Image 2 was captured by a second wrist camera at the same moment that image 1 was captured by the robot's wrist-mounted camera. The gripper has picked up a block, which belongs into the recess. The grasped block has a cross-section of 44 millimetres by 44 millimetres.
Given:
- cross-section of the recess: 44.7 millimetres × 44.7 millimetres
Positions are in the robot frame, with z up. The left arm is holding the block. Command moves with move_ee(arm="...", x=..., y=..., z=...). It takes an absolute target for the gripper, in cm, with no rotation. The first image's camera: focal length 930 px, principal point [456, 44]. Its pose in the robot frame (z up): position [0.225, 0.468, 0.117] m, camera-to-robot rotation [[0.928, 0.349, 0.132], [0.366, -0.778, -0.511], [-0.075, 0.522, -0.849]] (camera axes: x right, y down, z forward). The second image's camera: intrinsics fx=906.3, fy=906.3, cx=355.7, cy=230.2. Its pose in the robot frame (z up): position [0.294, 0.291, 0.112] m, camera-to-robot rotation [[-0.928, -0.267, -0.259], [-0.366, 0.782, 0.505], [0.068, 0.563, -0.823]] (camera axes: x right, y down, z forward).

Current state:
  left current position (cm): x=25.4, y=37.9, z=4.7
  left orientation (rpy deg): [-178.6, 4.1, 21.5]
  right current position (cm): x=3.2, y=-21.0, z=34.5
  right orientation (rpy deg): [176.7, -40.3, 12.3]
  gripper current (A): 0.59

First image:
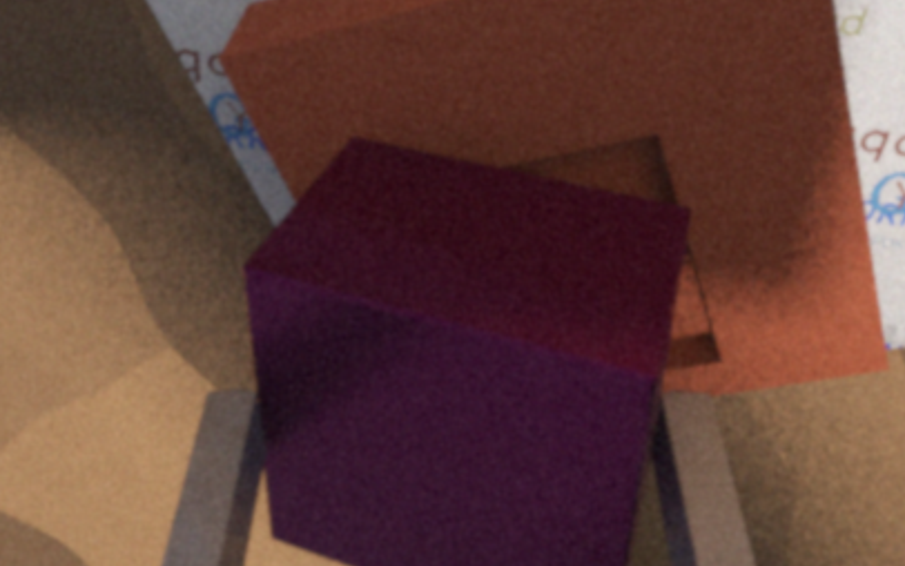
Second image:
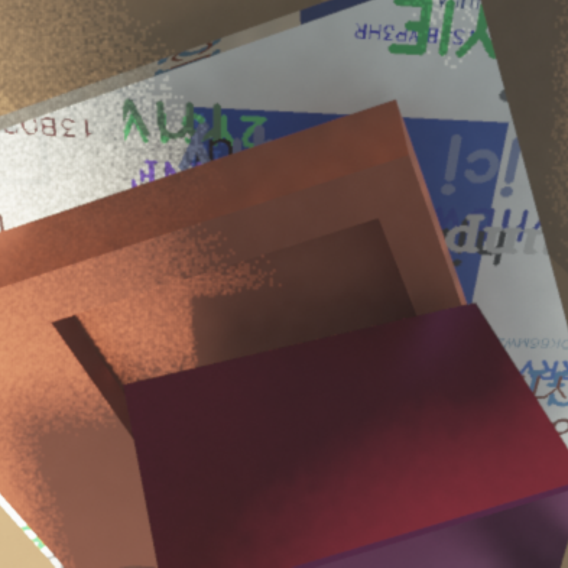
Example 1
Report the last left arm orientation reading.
[-178.6, 4.1, 21.5]
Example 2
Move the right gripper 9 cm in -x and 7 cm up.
move_ee(arm="right", x=-5.8, y=-21.0, z=41.5)
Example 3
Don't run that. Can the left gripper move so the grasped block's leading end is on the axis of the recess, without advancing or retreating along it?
move_ee(arm="left", x=26.0, y=37.7, z=4.7)
